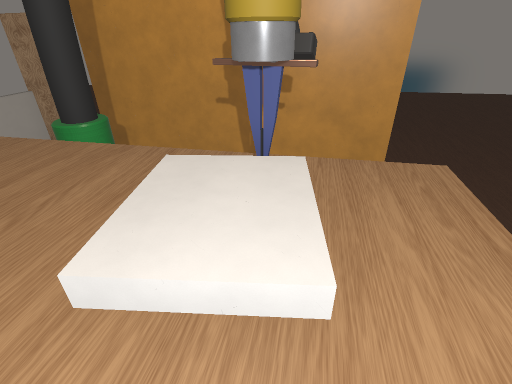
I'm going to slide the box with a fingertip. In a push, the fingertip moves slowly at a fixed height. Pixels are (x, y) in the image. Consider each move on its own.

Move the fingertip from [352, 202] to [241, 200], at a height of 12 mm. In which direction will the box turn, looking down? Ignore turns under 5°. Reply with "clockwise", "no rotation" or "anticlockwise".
anticlockwise

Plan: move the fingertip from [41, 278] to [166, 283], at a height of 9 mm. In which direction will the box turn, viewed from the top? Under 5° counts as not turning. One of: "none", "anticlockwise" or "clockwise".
anticlockwise

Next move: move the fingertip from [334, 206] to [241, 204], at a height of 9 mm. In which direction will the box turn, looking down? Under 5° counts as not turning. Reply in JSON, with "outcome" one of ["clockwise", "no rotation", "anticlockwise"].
{"outcome": "anticlockwise"}

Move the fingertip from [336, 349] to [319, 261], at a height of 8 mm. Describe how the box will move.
It slides, and turns counterclockwise by about 15° (seen from above).

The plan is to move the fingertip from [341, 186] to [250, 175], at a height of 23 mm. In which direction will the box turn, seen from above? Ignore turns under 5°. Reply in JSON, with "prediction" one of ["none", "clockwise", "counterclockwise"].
{"prediction": "counterclockwise"}
